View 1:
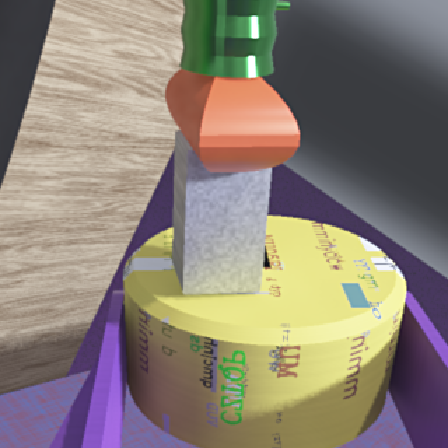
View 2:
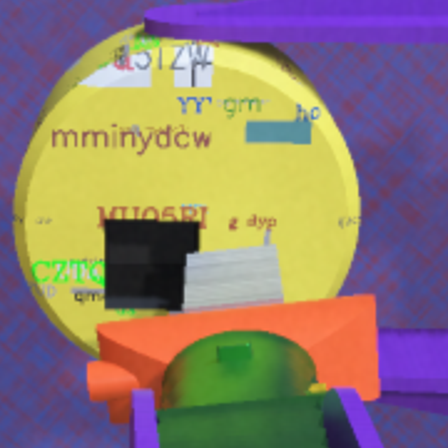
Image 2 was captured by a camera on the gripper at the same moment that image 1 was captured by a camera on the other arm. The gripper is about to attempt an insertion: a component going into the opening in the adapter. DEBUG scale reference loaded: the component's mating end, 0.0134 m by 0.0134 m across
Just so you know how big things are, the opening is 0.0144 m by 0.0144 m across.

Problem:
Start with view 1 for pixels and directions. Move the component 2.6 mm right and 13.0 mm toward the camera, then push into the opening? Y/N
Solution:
No. That move goes the wrong way. Swing the component's back end 3° toward the camera, pivoting on its tip. Twist it 8° clockwise, as seen from its back end. Move the component 2.6 mm right and 13.0 mm away from the camera. Then slide it straight in.
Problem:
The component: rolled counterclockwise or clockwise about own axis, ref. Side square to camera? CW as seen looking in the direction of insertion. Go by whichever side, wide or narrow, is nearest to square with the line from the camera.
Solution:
Counterclockwise
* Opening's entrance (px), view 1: (229, 251)
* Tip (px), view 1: (214, 278)
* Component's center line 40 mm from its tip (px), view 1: (227, 33)
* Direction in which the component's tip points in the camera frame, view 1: [-0.02, 0.88, 0.47]
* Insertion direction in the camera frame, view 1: [0.00, 0.86, 0.52]
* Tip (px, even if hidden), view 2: (235, 289)
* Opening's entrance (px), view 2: (151, 265)
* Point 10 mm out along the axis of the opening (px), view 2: (151, 289)
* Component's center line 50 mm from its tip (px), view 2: (241, 431)
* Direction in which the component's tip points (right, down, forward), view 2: [0.07, -0.46, 0.89]
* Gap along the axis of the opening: 0.6 mm
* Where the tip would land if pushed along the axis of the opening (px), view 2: (235, 288)
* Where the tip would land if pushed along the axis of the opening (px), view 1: (214, 281)
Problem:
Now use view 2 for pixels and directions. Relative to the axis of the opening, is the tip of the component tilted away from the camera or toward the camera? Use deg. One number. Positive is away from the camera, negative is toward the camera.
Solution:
2
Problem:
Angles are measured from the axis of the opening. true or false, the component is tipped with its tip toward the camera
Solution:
false
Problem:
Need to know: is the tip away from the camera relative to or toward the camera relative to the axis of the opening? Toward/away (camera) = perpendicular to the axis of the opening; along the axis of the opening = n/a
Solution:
Away
